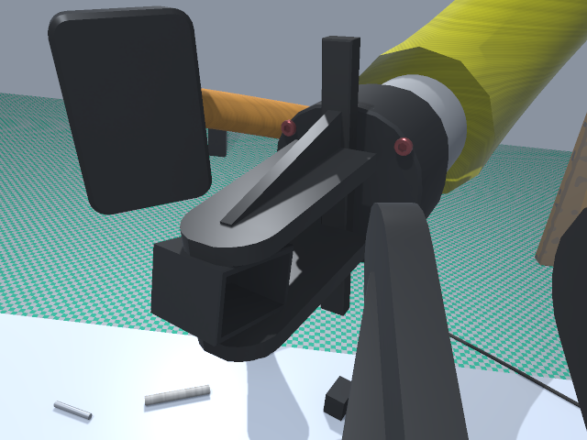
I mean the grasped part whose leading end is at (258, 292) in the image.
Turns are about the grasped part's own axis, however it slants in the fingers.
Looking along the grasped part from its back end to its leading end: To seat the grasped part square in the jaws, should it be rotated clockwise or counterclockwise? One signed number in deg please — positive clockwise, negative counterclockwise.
15.0
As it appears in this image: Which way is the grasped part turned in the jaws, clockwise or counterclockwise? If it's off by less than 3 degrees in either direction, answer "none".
clockwise
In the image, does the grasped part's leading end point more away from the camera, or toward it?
toward
